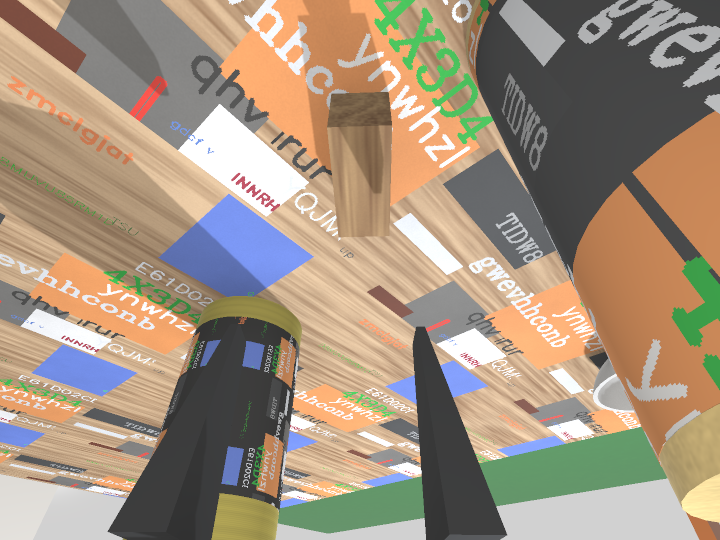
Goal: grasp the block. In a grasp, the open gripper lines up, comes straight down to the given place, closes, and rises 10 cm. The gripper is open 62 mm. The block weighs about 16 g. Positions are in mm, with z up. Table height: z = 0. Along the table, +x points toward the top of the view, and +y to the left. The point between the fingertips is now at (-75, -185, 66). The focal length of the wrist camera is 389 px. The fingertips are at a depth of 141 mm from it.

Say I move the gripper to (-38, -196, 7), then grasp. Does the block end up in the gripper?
Yes

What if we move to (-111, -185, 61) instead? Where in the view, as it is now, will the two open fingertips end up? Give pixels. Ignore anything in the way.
(263, 367) and (405, 369)

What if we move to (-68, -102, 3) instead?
(86, 206) and (222, 208)

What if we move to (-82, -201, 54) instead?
(293, 315) and (449, 317)

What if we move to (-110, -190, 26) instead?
(283, 302) and (408, 304)

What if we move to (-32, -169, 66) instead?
(151, 246) and (372, 249)

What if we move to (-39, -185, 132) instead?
(121, 526) and (467, 529)
